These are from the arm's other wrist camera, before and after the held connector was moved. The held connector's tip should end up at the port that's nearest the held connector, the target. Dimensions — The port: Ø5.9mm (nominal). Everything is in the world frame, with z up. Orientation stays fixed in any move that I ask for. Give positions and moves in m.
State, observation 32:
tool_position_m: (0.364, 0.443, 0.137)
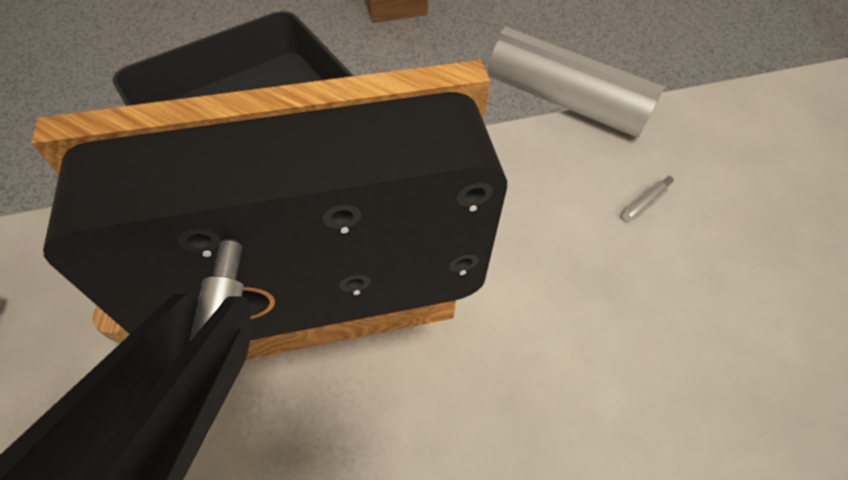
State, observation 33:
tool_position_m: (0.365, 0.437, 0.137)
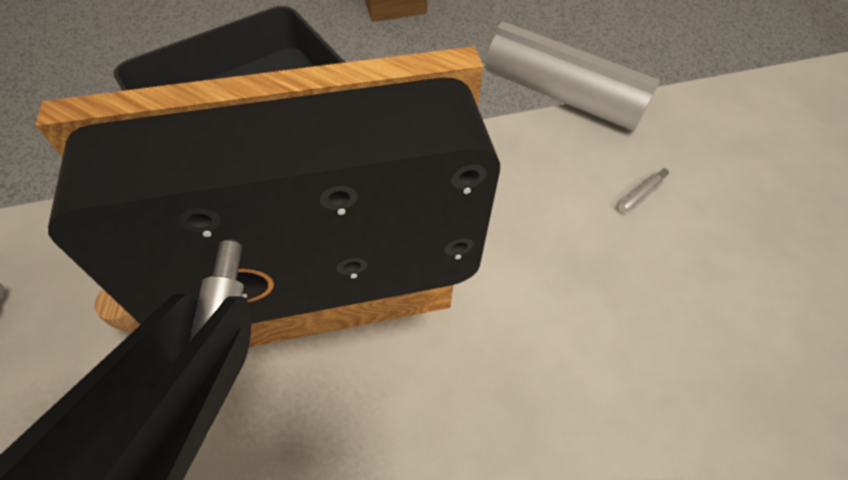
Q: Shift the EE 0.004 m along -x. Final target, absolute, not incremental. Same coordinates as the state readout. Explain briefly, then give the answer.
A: Now at (0.365, 0.437, 0.137)
Move by (-0.004, 0.000, 0.000)
x: 0.365 - 0.004 = 0.361
y: 0.437 + 0.000 = 0.437
z: 0.137 + 0.000 = 0.137
Answer: (0.361, 0.437, 0.137)
